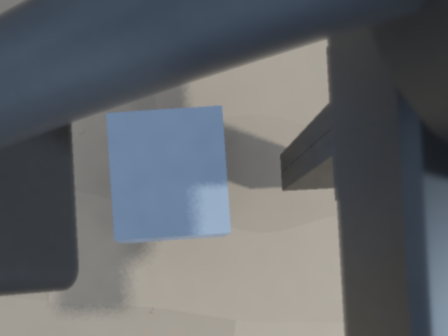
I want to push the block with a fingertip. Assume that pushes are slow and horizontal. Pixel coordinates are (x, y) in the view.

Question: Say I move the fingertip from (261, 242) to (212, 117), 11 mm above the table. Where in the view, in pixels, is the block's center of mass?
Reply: (168, 178)

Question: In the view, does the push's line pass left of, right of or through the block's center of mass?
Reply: Right of it

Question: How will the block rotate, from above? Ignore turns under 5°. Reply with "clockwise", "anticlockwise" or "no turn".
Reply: anticlockwise
